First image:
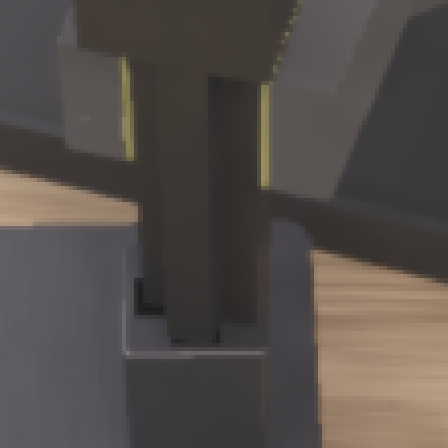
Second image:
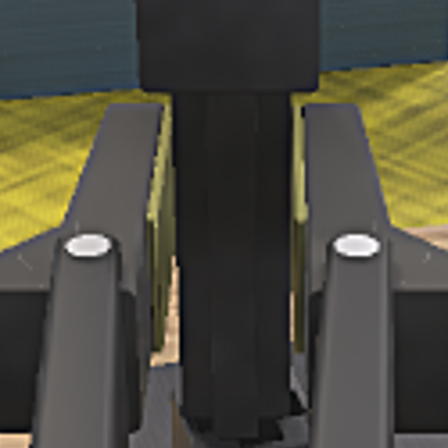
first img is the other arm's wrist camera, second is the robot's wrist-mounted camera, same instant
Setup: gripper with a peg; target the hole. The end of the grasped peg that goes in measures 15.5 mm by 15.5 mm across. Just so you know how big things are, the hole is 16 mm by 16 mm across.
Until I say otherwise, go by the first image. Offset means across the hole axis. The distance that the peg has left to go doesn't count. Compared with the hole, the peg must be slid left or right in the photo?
Left

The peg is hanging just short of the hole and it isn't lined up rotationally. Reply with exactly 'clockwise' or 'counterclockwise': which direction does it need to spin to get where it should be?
counterclockwise
